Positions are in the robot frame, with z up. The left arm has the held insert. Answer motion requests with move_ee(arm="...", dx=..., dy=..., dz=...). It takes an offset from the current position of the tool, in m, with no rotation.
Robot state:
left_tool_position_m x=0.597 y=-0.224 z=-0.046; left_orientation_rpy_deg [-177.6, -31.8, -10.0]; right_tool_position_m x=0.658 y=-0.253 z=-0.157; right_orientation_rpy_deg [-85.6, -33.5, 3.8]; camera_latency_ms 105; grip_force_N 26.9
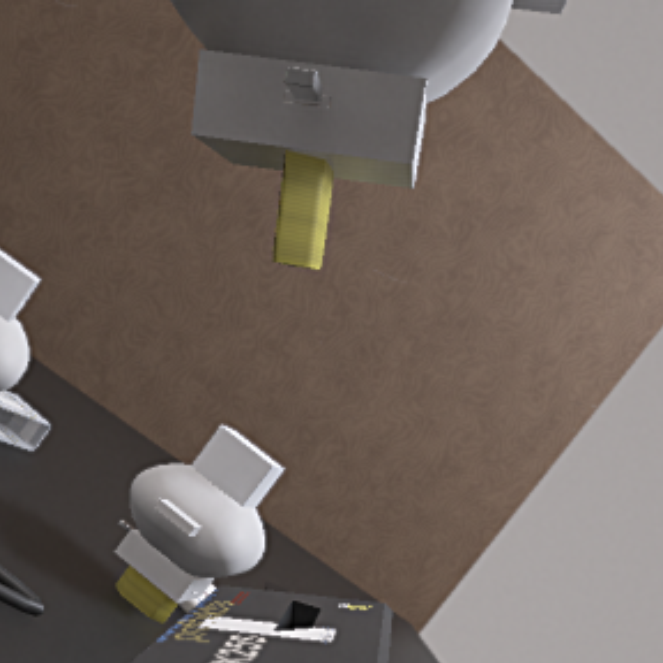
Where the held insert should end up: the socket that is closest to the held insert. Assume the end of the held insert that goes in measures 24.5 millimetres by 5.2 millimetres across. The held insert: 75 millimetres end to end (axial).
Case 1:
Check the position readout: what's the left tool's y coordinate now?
-0.224 m
